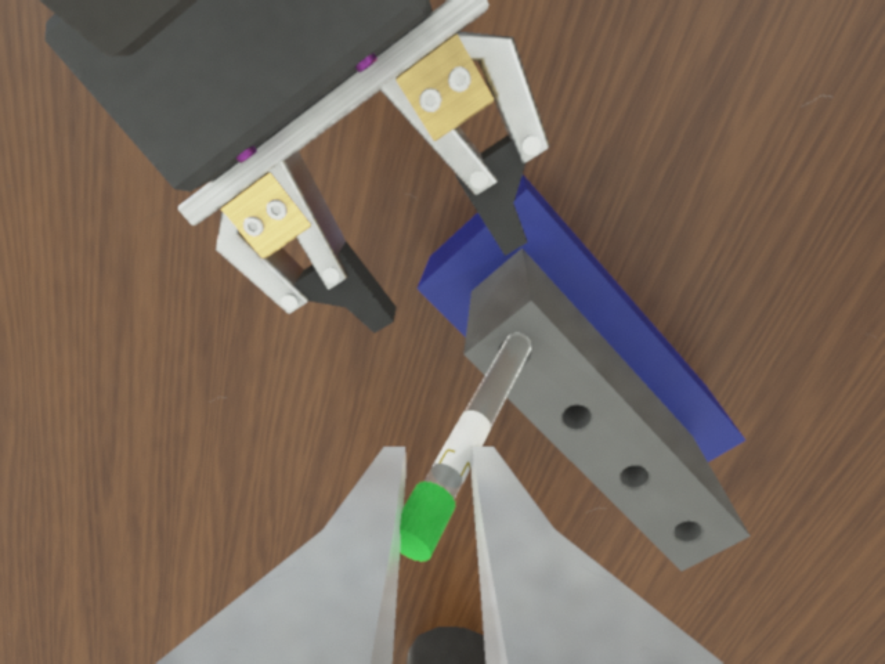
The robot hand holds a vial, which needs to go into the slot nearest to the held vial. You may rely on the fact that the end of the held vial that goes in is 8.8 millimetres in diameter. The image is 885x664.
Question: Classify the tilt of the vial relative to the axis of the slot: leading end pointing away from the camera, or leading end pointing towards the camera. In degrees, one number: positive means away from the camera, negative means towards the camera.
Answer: -10
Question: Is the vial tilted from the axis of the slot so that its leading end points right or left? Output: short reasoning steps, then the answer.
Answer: Leading end at [519, 342]
50 mm back along its center line: [462, 446]
If it were straight, that would be at [527, 426]
The difference has a component of 68.0 px left
At about 3.81 px/mm, that's 68.0 / 3.81 = 17.8 mm
Its rear end leans asin(17.8 / 50) = 21° that way, so its leading end points right
Final answer: Right
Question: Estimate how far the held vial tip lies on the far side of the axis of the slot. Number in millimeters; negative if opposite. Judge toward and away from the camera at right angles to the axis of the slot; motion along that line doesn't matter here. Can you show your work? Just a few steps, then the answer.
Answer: Leading end at [519, 342], slot at [513, 353]
Gap along the axis ≈ 1.7 mm
Pushed straight in, it lands at [519, 340]
Its miss has a component of 12.9 px towards the camera
Scale that way ≈ 2.61 px/mm
Offset = 12.9 / 2.61 = 4.9 mm
Final answer: -4.9
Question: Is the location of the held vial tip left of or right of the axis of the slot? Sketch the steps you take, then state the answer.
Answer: Leading end at [519, 342], slot at [513, 353]
Gap along the axis ≈ 1.7 mm
Pushed straight in, it lands at [519, 340]
Its miss has a component of 6.5 px right
Scale that way ≈ 2.92 px/mm
Offset = 6.5 / 2.92 = 2.2 mm
Final answer: Right
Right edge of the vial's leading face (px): [530, 343]
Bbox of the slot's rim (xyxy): [498, 339, 529, 366]
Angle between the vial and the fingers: 30°
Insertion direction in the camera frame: [0.10, -0.40, 0.91]
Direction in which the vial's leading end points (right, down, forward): [0.42, -0.55, 0.72]
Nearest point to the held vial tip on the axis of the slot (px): [514, 355]
